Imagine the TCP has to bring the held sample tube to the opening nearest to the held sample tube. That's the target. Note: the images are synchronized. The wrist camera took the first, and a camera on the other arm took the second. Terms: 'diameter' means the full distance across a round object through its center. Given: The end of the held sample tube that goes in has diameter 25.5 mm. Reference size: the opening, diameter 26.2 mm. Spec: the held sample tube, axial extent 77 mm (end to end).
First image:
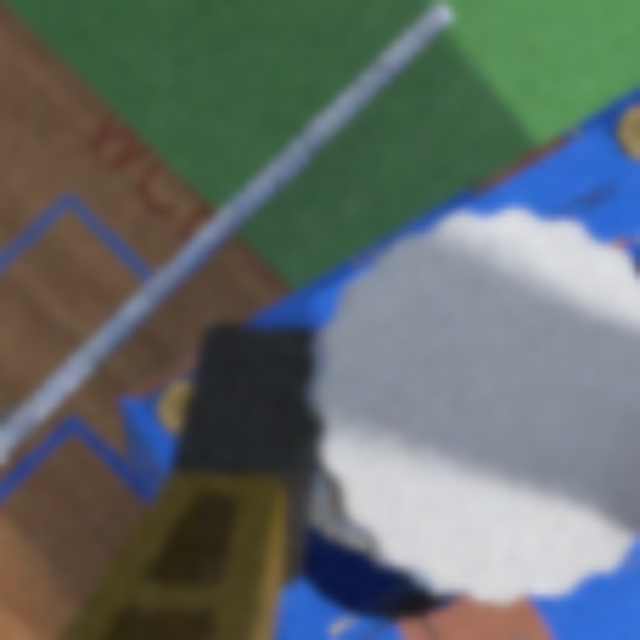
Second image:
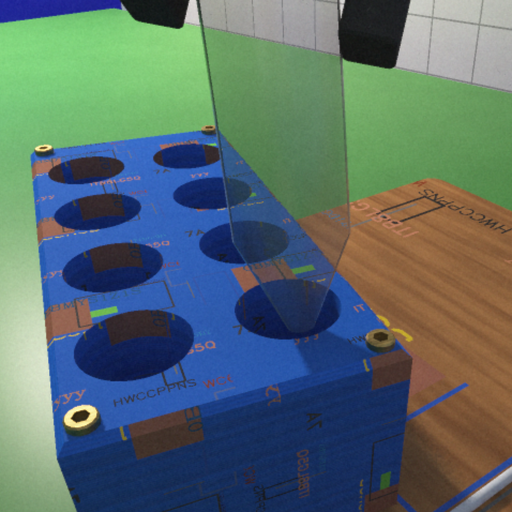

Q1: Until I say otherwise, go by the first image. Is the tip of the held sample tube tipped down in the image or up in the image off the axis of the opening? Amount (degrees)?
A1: up, 6°
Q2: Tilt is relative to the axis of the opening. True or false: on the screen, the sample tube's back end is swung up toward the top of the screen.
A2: False
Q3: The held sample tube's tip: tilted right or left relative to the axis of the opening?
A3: left
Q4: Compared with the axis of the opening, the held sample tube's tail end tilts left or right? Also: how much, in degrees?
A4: right, 5°
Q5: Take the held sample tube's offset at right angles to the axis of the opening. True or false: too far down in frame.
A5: False
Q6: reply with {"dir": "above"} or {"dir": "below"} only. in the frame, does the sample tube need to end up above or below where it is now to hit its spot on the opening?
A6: {"dir": "below"}
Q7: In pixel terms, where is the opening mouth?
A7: [391, 507]
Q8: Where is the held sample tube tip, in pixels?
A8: [351, 437]
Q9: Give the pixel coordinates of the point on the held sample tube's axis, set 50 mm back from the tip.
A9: [440, 418]
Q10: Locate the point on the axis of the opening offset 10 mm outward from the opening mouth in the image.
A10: [400, 497]
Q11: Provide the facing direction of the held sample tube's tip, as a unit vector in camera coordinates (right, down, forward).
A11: [-0.24, 0.05, 0.97]
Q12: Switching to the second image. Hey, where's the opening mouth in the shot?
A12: [288, 307]
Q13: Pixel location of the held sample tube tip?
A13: [300, 325]
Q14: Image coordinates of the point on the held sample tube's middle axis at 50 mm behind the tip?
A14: [278, 101]
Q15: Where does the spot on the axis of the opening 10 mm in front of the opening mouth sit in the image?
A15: [287, 272]
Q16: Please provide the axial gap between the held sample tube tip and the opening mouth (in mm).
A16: 0.6 mm
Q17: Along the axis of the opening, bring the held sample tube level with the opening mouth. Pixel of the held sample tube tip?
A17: [300, 327]
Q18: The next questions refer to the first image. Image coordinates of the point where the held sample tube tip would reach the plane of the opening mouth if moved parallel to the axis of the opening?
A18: [351, 438]
